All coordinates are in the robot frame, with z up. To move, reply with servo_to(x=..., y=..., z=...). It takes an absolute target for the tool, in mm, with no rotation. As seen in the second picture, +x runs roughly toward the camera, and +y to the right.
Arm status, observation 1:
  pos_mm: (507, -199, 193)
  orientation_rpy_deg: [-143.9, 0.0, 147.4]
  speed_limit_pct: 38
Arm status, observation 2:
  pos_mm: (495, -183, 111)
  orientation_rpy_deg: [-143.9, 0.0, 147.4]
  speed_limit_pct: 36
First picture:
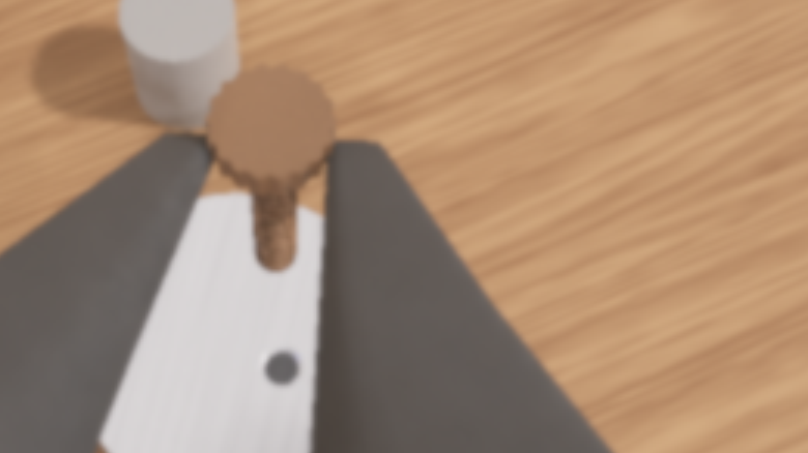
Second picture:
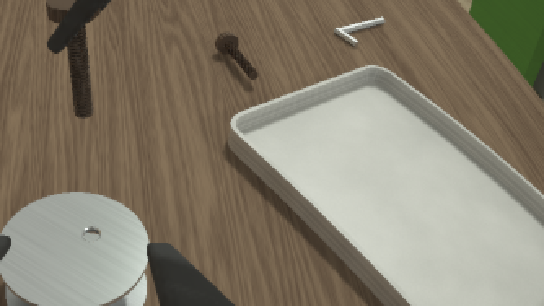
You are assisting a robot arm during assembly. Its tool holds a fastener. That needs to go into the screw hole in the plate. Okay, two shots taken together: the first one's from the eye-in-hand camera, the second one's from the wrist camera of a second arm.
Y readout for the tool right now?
-183

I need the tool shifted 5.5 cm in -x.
servo_to(x=440, y=-183, z=111)

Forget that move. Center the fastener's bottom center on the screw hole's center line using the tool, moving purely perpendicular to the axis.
servo_to(x=495, y=-183, z=111)
